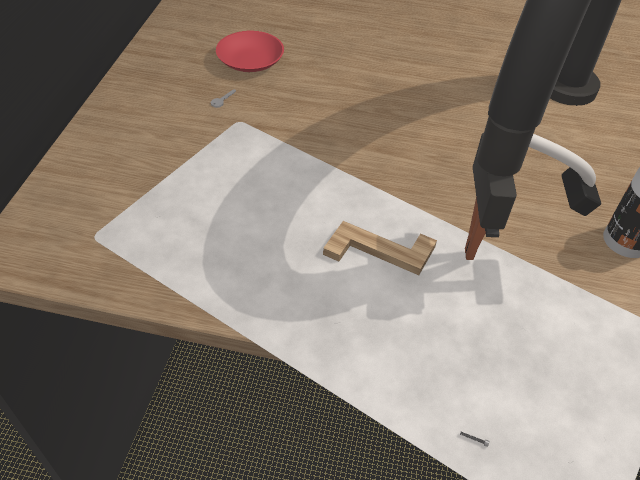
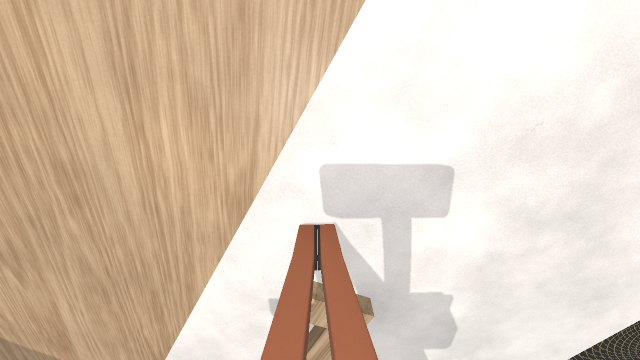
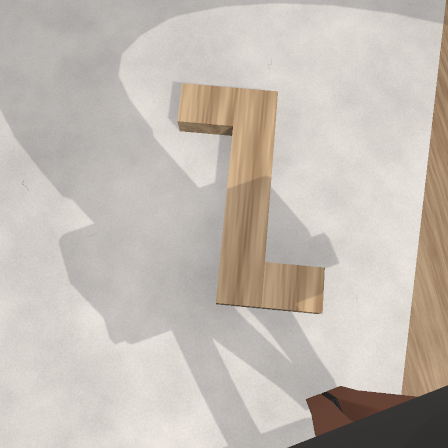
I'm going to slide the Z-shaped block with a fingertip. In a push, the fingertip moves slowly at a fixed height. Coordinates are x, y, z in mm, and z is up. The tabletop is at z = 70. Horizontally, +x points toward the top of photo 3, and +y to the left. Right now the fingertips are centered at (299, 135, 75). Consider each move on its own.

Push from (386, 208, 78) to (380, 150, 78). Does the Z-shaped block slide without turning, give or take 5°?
No.

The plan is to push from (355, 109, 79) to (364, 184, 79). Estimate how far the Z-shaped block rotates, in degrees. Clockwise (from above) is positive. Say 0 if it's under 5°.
35

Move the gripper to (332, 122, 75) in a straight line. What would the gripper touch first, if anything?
Nothing

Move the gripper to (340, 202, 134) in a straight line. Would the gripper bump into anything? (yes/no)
no

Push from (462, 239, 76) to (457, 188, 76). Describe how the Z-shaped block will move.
It slides, and turns clockwise by about 15° (seen from above).

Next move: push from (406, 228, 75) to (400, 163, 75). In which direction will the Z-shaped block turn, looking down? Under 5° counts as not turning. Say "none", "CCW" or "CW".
none

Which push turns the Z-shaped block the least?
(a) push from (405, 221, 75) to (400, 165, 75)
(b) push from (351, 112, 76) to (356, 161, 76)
(a)

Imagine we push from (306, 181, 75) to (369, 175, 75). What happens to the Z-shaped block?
It slides along with almost no turn.
